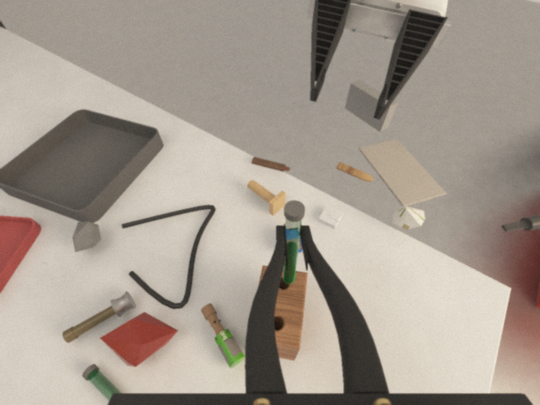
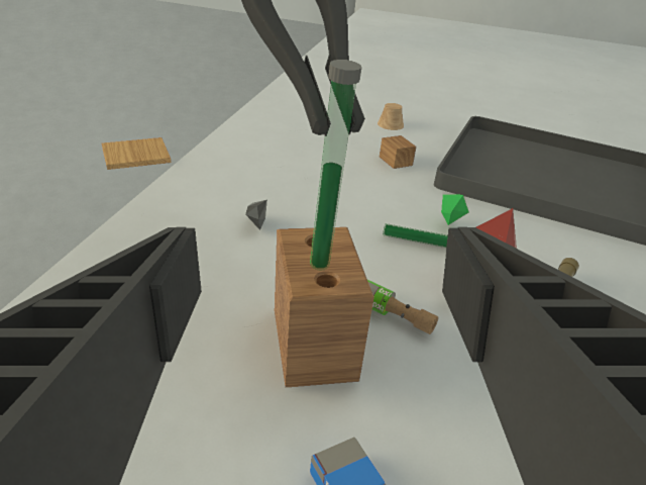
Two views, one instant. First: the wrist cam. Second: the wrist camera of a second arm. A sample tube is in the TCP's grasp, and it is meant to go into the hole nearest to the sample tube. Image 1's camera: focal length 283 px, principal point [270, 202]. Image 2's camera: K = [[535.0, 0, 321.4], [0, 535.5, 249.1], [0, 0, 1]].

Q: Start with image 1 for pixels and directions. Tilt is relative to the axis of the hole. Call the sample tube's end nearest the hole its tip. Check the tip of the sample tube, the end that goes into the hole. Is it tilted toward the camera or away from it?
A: Toward the camera
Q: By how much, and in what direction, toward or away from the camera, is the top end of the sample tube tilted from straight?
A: 2° away from the camera
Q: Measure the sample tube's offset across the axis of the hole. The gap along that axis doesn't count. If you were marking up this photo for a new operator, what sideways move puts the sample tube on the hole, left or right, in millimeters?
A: Left, 4.6 mm
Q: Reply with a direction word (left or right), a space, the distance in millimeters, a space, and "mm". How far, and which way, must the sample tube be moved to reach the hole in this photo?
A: left 4.6 mm
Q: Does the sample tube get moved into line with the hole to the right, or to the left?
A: left
